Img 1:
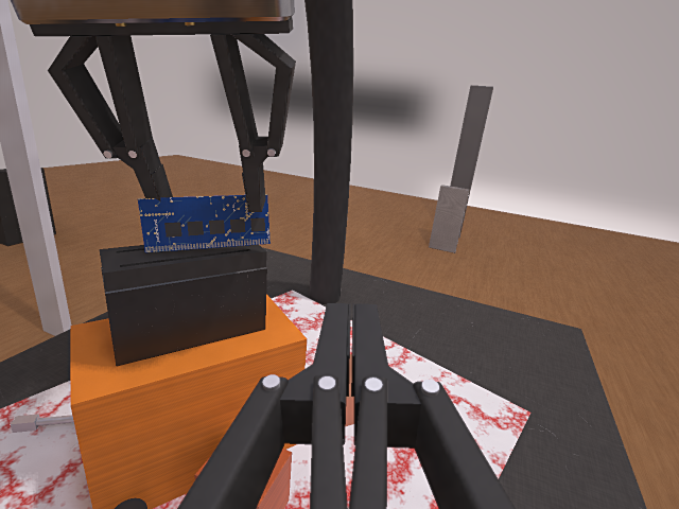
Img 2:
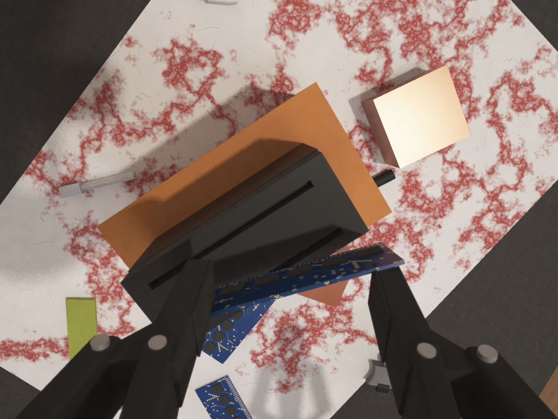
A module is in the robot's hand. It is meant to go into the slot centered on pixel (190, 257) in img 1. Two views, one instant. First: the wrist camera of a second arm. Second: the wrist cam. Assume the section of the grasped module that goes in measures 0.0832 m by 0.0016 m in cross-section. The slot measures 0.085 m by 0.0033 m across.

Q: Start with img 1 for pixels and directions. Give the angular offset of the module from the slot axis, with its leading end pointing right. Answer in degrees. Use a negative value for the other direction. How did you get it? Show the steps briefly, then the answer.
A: Leading end at (210, 247)
30 mm back along its center line: (206, 205)
If it were straight, that would be at (209, 206)
The difference has a component of 2.5 px left
At about 1.56 px/mm, that's 2.5 / 1.56 = 1.6 mm
Its rear end leans asin(1.6 / 30) = 3° that way, so its leading end points right
=> 3

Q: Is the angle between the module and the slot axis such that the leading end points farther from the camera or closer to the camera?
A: Closer

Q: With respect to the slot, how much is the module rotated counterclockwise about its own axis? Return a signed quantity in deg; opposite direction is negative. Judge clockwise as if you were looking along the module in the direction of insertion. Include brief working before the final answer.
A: Across its leading end, its midline runs from (148, 252) to (267, 243)
Matched to the slot, that would run from (148, 256) to (263, 240)
So it's rolled about 17° clockwise
=> -17

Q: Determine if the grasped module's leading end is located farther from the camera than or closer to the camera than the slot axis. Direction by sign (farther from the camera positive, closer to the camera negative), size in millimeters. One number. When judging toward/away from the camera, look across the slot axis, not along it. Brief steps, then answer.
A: Img 1: leading end at (210, 247), slot at (190, 257)
Img 2: leading end at (287, 269), slot at (261, 280)
Let g be the gap along the axis, d the offset away from img 1's camera, and s the offset to the right in img 1
s ≈ 13.2 mm
In img 1 it looks 5.9 mm out along the axis: 0.92 g + 0.38 d - 0.01 s = 5.9
In img 2 it looks -4.2 mm out along the axis: 0.38 g - 0.88 d - 0.27 s = -4.2
Solving: g = 5.3 mm, d = 3.0 mm
=> 3.0

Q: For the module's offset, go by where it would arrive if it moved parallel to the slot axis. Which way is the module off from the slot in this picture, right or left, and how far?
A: Right, 13.2 mm

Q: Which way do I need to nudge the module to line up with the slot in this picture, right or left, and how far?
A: Left, 13.2 mm

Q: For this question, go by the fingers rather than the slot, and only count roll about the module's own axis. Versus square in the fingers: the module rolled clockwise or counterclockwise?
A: Counterclockwise
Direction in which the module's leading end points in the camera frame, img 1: [0.01, 0.97, 0.25]
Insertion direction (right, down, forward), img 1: [-0.09, 0.93, 0.37]
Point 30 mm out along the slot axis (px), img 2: (263, 311)
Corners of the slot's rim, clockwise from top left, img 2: (181, 326), (339, 227), (343, 233), (186, 332)
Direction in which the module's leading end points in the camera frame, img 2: [0.04, -0.09, 1.00]
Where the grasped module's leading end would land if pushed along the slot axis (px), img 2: (286, 265)
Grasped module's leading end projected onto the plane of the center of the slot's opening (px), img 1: (210, 254)

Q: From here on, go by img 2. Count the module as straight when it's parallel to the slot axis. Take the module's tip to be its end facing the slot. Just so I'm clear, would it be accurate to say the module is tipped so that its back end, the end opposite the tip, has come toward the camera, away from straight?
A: Yes

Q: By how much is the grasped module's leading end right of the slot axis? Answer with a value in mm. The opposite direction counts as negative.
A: 12.3
